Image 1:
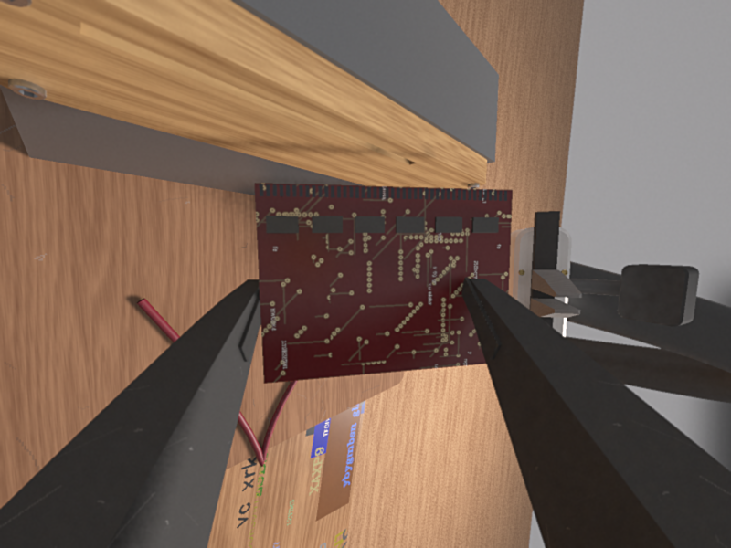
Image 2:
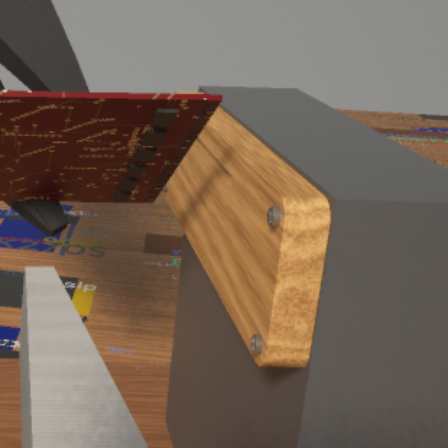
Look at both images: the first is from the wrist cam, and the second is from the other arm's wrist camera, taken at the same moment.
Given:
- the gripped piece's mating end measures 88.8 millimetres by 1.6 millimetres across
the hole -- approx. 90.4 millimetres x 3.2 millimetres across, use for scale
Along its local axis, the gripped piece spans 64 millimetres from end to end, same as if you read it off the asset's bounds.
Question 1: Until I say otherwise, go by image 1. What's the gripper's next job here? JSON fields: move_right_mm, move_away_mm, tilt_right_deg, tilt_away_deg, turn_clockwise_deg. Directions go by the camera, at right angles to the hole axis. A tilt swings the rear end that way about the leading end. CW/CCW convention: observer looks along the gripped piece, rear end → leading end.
{"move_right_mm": -23.4, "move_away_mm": -19.3, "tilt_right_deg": -1, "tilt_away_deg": -2, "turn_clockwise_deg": 34}
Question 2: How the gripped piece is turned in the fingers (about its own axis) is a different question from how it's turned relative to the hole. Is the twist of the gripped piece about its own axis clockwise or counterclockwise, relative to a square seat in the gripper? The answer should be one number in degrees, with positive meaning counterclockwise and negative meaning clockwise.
-9
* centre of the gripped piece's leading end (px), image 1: (393, 186)
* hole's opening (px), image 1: (314, 123)
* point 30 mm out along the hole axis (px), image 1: (314, 237)
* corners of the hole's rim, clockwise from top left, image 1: (86, 24), (415, 162), (408, 164), (86, 35)
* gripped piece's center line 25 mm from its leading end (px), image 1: (393, 261)
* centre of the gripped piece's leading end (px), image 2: (182, 158)
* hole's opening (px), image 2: (199, 144)
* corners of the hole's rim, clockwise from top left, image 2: (177, 114), (231, 175), (230, 186), (176, 122)
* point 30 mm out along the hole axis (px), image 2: (111, 142)
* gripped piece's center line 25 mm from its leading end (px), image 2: (100, 156)
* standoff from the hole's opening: 11.5 mm
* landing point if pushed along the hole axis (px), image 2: (220, 159)
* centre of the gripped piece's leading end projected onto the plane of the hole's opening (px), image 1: (393, 151)
